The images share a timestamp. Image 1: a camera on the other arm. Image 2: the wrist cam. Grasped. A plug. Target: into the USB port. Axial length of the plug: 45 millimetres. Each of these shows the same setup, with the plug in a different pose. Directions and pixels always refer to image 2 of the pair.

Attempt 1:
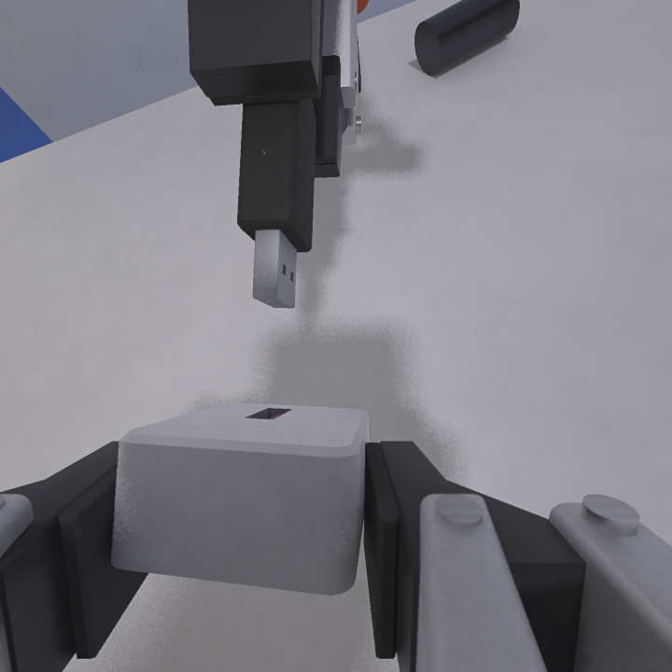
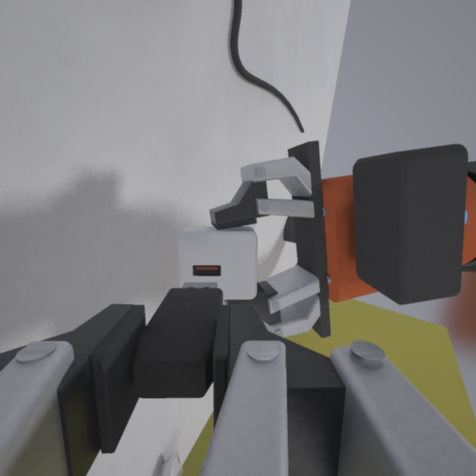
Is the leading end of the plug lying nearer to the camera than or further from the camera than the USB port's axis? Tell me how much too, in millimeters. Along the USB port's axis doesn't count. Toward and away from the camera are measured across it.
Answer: 0 mm

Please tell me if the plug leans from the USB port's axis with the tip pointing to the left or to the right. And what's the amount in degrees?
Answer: 0°

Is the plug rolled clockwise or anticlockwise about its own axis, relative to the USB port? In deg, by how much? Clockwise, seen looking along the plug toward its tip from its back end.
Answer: 0°

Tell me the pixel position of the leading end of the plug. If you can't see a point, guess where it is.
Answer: [201, 287]

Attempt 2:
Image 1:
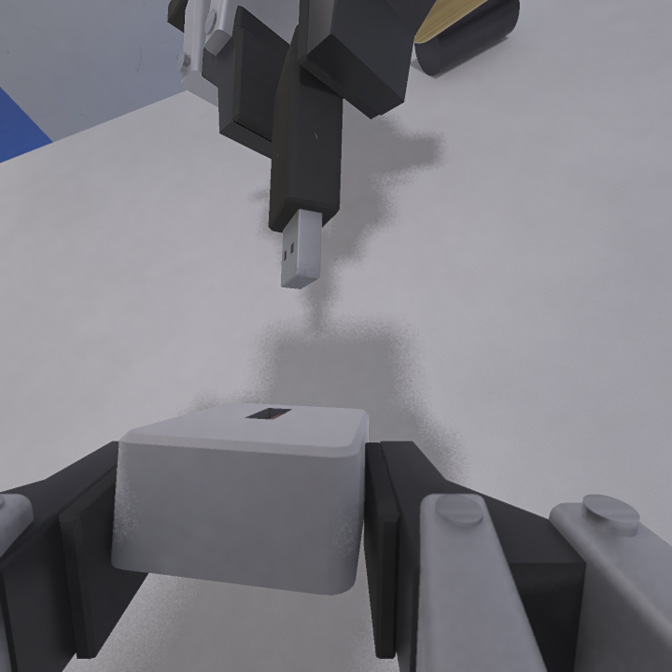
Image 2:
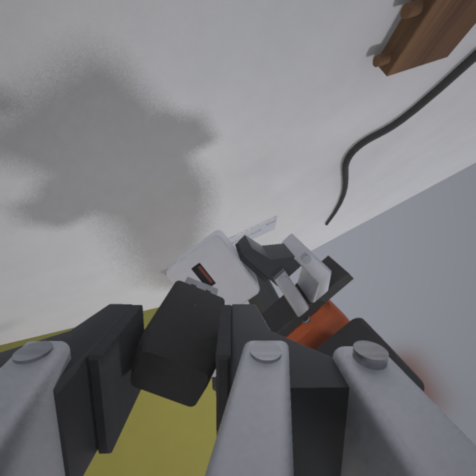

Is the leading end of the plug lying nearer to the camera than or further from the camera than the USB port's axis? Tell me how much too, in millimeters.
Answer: 4 mm nearer

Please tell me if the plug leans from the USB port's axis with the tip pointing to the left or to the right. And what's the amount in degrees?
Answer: 0°

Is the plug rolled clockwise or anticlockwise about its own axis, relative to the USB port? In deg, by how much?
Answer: 30° anticlockwise

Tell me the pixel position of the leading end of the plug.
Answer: [200, 287]
